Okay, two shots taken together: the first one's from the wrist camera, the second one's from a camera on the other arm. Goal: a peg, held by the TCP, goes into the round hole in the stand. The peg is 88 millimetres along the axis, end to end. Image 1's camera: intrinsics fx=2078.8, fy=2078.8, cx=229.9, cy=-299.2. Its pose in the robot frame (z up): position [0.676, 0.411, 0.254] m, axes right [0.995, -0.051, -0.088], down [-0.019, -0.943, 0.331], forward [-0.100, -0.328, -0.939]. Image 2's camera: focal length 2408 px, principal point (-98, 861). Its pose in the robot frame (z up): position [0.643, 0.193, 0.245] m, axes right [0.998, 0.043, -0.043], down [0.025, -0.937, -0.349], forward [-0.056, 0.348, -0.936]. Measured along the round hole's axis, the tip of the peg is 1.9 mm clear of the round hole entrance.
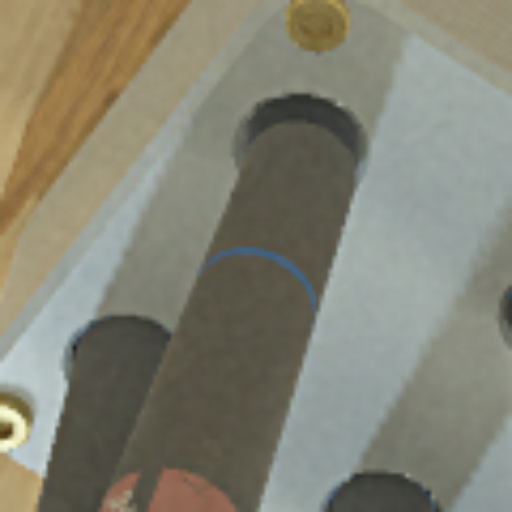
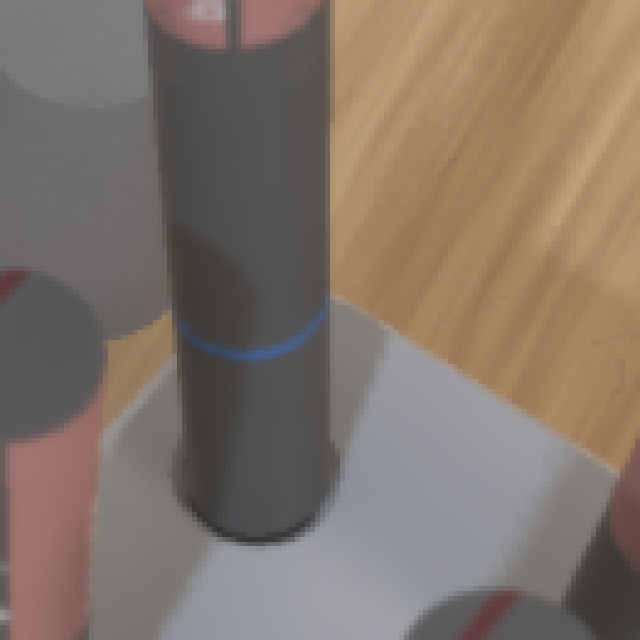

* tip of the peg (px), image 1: (301, 172)
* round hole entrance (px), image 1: (301, 151)
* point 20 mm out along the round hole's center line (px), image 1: (289, 263)
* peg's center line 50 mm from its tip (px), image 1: (192, 476)
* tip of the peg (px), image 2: (258, 475)
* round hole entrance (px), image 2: (255, 472)
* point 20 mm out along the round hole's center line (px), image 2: (280, 341)
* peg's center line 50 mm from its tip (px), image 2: (239, 54)
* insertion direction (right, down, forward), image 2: [0.04, 0.35, 0.94]
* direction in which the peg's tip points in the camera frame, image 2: [0.16, 0.40, 0.90]
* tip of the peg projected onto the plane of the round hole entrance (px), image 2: (256, 486)
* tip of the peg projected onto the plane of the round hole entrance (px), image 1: (302, 162)

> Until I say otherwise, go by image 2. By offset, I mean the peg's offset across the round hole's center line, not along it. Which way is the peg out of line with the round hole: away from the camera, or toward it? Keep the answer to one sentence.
It is out of line toward the camera.

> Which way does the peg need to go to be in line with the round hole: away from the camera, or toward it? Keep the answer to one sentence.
It needs to go away from the camera.

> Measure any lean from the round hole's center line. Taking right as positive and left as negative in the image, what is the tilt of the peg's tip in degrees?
7°

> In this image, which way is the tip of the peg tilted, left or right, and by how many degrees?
Right, 7 degrees

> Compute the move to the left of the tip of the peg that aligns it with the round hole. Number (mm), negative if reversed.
0.3

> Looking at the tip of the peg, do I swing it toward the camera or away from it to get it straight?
Away

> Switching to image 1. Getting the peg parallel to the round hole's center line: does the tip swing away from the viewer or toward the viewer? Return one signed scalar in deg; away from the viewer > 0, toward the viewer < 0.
-2

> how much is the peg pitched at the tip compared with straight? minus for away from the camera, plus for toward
-2°
